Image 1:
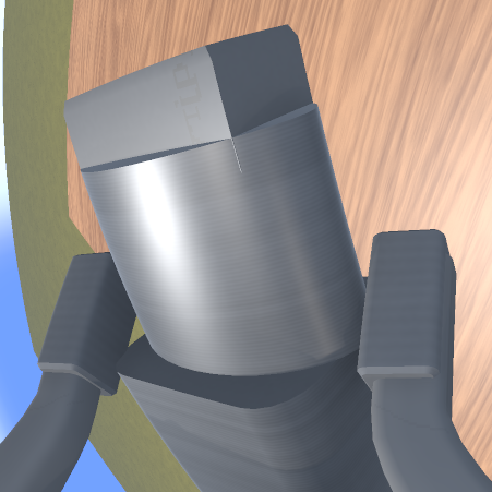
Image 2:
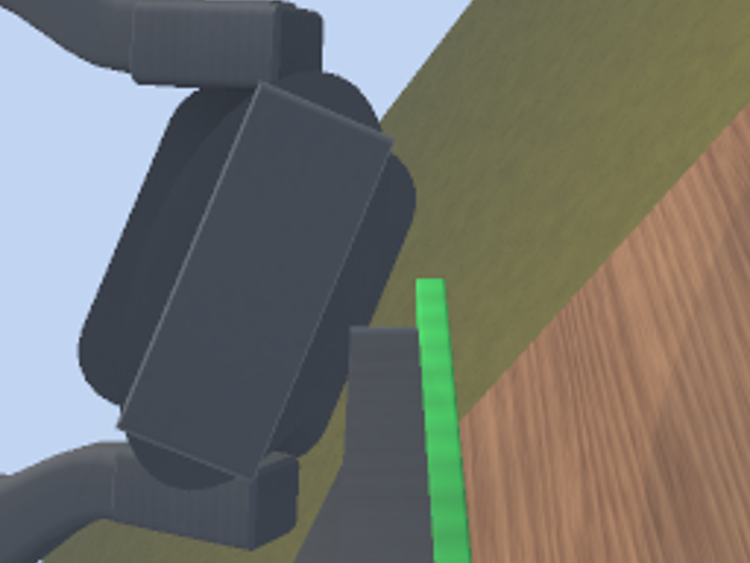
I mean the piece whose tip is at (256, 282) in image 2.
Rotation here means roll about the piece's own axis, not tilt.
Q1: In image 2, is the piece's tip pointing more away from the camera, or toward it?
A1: toward
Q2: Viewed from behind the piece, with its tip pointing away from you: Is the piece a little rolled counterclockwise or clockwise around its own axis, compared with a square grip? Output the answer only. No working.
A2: counterclockwise
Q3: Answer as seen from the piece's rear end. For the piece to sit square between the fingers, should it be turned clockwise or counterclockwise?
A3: clockwise
